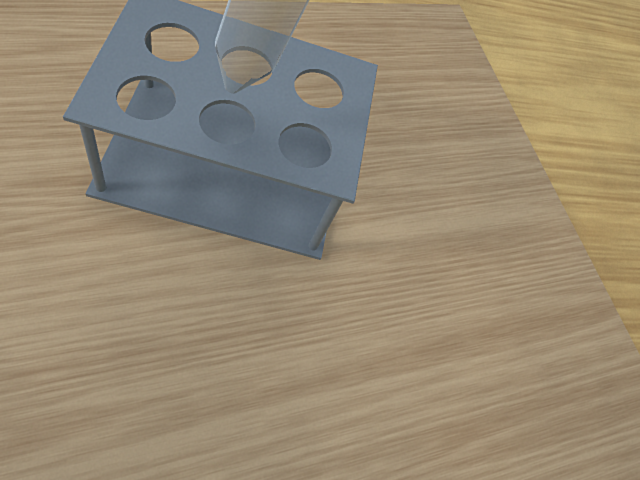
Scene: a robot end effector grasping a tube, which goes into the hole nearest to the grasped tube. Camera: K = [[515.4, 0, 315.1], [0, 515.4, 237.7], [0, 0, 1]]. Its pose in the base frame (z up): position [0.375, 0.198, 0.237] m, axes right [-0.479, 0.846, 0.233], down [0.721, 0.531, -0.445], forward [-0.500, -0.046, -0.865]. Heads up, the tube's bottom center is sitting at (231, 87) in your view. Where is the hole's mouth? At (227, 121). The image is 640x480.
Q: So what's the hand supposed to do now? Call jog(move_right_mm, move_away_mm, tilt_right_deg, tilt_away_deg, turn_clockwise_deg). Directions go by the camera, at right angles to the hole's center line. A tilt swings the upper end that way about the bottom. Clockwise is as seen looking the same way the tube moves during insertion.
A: jog(0.1, -0.1, -10, 3, 0)
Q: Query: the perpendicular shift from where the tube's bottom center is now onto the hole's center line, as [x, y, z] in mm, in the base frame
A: [0.0, 0.1, 0.0]
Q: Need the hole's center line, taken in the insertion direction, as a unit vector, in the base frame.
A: [0.00, 0.00, -1.00]
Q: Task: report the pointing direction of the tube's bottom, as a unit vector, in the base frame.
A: [0.04, -0.17, -0.98]
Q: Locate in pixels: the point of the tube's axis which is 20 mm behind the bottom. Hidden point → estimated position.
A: (246, 52)
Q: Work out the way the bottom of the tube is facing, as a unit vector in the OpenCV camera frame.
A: [-0.40, 0.37, 0.84]
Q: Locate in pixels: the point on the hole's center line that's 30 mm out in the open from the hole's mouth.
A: (234, 70)
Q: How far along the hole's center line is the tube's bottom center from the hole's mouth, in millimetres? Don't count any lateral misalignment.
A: 20.7 mm
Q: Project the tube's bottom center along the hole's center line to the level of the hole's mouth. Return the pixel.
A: (227, 121)
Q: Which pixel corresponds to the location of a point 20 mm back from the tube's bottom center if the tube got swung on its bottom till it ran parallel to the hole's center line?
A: (236, 48)
